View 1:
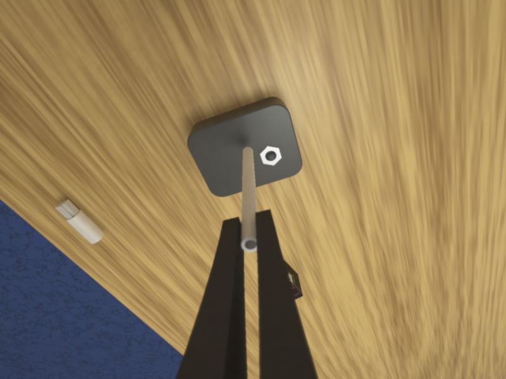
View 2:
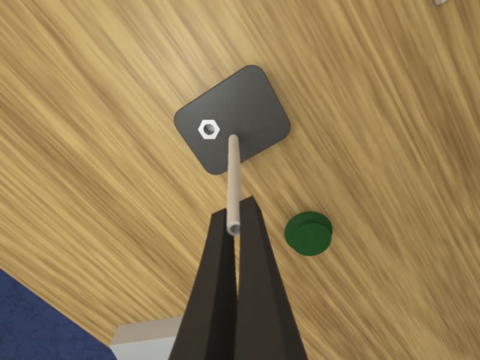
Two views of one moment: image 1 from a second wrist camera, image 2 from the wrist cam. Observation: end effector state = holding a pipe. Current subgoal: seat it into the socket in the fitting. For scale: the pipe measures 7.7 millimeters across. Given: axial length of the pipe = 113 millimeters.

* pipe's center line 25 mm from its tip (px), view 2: [233, 150]
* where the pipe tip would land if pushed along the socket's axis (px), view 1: [247, 145]
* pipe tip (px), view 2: [233, 139]
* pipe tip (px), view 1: [247, 151]
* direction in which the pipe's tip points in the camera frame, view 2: [-0.03, -0.47, 0.88]

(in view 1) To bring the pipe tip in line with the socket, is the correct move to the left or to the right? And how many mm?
17.4 mm right

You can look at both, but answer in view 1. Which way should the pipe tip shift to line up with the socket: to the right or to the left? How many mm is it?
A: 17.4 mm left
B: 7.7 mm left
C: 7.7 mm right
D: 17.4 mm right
D

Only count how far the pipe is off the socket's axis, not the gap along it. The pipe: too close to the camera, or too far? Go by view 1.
Too close

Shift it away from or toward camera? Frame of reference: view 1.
Away
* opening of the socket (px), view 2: [208, 129]
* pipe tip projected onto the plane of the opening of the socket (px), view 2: [234, 135]
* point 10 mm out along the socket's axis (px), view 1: [272, 161]
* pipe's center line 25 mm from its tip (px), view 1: [248, 163]
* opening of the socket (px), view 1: [270, 156]
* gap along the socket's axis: 11.6 mm

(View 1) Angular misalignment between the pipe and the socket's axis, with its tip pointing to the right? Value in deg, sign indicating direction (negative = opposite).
0

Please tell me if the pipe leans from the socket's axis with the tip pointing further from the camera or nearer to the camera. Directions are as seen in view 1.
further

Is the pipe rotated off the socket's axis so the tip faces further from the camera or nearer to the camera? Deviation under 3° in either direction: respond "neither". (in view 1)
further
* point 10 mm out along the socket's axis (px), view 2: [207, 132]

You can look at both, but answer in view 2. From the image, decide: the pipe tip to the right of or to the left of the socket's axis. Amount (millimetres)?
20.9 mm right

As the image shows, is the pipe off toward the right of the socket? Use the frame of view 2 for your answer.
Yes
